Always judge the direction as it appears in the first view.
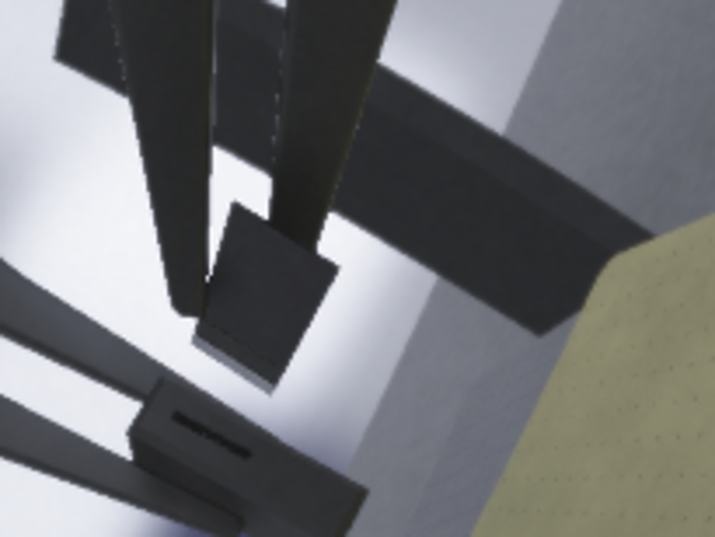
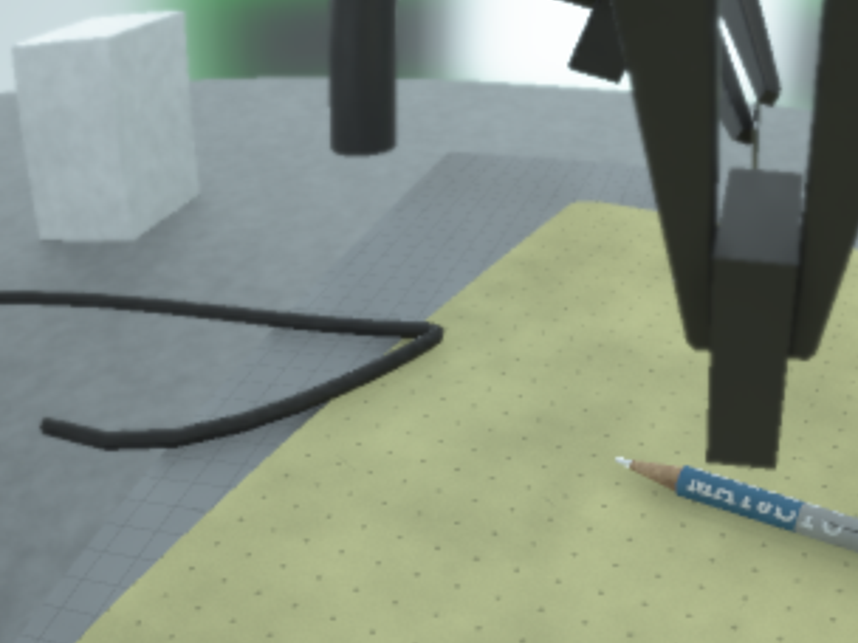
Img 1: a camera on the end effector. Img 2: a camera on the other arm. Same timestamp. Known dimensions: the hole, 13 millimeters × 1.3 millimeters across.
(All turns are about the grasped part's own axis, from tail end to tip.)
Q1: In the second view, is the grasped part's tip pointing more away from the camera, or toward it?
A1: toward

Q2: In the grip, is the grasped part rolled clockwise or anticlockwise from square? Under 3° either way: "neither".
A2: clockwise
